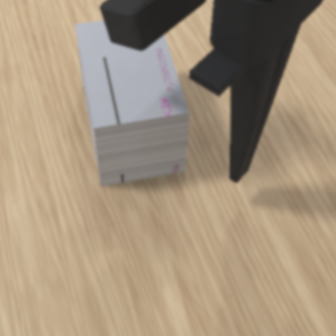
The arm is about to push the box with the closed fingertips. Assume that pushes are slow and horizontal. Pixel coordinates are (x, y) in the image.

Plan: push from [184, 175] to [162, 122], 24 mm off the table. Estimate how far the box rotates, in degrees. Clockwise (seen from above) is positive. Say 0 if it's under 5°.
-15
